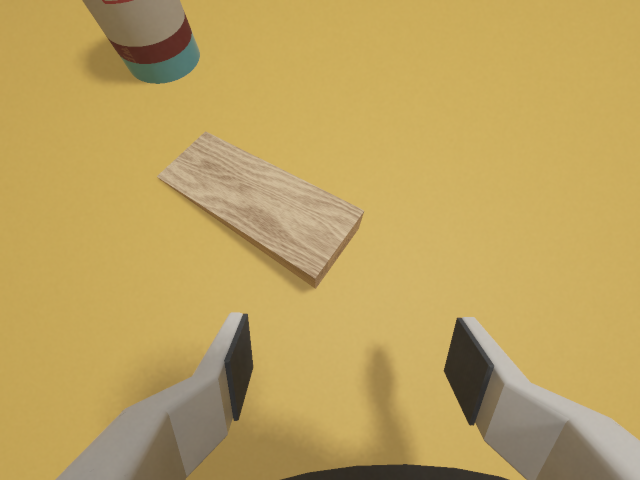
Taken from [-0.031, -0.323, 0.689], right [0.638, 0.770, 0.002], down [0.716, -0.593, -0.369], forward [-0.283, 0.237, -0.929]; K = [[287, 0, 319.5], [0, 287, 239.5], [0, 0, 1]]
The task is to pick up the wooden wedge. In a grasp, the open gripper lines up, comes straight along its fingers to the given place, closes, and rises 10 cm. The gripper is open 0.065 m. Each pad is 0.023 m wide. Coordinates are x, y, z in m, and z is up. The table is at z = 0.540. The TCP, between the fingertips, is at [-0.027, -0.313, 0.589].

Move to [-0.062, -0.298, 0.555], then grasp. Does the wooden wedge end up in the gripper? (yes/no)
no

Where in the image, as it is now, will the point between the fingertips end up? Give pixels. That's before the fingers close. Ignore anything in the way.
[317, 265]

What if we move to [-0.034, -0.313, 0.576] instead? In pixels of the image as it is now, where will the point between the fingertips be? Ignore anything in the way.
[333, 328]

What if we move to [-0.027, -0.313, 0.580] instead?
[347, 343]
